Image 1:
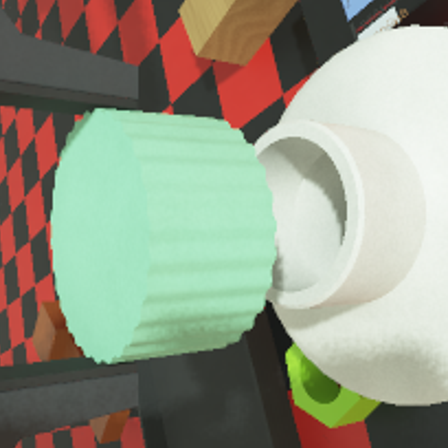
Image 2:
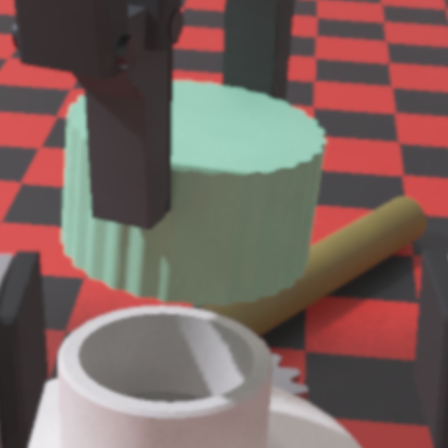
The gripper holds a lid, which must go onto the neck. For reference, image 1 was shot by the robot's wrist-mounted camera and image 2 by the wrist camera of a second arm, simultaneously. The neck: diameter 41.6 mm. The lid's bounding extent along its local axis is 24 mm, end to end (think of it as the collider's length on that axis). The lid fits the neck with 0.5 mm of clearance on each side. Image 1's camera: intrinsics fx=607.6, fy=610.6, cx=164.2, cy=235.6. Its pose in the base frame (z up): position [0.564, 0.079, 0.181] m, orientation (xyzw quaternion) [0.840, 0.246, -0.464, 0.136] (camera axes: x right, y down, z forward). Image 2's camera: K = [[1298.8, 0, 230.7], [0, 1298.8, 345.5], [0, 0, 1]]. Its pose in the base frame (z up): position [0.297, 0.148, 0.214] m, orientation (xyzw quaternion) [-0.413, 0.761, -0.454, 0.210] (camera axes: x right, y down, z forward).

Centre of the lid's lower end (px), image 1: [203, 233]
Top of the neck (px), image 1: [286, 214]
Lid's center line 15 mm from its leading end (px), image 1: [137, 235]
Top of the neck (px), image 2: [166, 355]
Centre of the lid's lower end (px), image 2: [185, 246]
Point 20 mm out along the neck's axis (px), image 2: [169, 262]
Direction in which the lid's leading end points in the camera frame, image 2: [-0.11, 0.86, 0.49]
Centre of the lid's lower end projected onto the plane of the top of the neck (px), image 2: [181, 347]
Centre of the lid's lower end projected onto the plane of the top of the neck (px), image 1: [282, 233]
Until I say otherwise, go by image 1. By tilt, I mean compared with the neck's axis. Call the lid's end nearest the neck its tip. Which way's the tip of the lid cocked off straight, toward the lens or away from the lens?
Toward
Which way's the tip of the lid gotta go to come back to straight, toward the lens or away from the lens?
Away
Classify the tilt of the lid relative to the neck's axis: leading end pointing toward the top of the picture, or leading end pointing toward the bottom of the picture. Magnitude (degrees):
1° up
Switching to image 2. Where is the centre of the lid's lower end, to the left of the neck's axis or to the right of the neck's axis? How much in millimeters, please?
2.8 mm right
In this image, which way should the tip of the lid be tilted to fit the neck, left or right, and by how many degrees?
Right, 3 degrees
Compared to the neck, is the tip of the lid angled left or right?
Left.
